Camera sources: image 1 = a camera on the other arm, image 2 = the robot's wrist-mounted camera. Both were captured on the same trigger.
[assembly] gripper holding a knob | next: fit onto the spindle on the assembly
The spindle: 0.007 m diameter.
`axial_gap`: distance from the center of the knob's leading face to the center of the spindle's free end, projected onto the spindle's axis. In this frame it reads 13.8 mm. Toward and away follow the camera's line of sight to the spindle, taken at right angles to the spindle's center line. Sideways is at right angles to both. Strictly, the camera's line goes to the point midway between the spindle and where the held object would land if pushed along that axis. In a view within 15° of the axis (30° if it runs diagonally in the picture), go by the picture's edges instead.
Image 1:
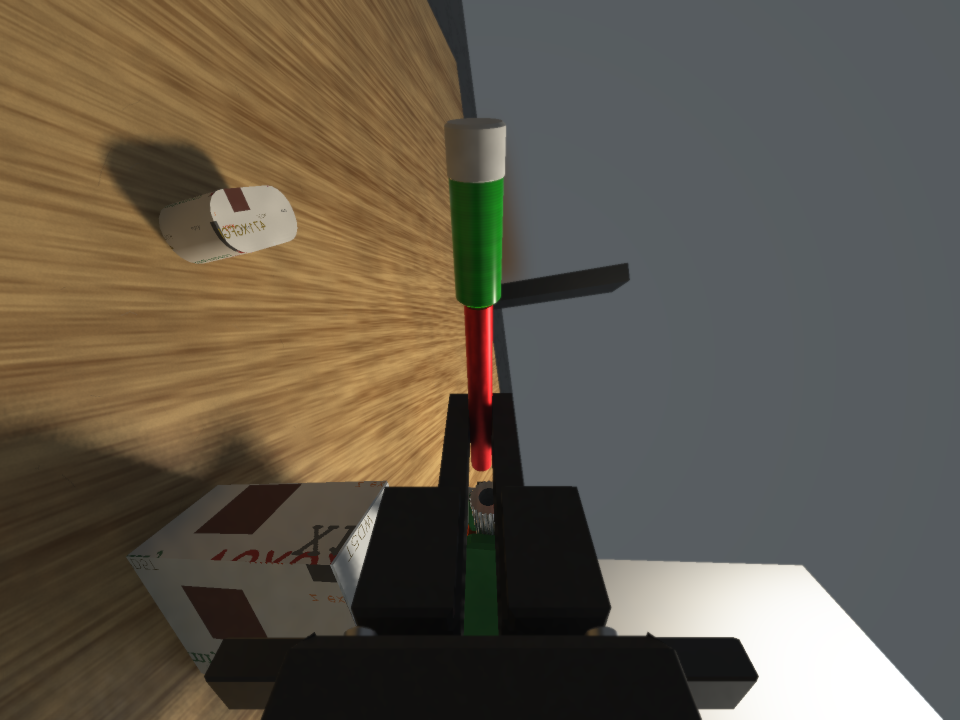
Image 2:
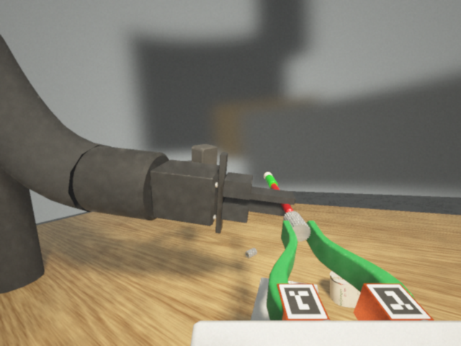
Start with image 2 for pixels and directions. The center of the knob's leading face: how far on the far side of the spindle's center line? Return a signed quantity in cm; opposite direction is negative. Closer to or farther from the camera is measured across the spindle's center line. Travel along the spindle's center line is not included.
-0.42
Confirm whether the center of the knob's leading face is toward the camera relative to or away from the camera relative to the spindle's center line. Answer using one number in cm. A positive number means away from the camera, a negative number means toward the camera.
-0.42
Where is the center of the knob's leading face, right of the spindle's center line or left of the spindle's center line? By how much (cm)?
0.15 cm left
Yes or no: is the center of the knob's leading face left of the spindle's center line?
Yes
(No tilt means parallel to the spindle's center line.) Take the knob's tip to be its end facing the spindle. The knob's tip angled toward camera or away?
away
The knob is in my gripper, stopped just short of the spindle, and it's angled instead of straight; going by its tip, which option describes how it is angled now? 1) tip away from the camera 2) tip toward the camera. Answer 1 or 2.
1
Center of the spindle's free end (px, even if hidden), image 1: (481, 465)
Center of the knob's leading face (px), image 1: (488, 496)
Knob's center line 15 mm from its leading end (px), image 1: (492, 519)
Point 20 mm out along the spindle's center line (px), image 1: (482, 496)
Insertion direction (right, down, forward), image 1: [-0.01, -0.78, -0.63]
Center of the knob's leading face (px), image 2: (291, 218)
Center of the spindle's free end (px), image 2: (290, 213)
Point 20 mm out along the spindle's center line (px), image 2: (298, 226)
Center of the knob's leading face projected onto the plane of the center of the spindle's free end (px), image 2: (286, 210)
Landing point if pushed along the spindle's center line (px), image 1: (488, 474)
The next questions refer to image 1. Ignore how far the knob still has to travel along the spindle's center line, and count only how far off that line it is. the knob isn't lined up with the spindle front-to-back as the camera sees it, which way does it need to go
back, away from the camera
